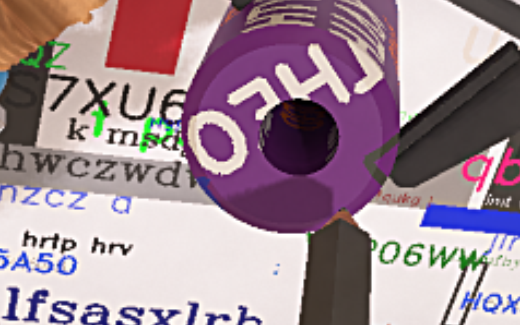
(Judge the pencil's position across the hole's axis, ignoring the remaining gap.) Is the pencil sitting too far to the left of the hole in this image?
No

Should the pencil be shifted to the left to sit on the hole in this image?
Yes

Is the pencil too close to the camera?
No.
